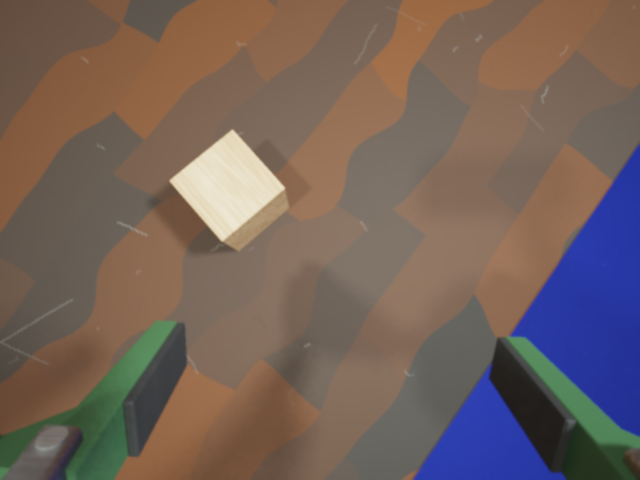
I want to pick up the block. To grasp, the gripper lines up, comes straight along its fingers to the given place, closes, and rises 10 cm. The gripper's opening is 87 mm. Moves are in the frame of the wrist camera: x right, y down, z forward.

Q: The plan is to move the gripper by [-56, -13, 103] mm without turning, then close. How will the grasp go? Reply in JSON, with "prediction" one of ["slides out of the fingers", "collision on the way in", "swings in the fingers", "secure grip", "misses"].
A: {"prediction": "misses"}

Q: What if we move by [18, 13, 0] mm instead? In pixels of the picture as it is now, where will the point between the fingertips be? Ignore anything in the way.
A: [405, 398]

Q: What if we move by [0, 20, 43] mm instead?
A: [336, 369]

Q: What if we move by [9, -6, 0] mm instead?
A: [372, 330]

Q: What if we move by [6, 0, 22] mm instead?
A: [355, 332]
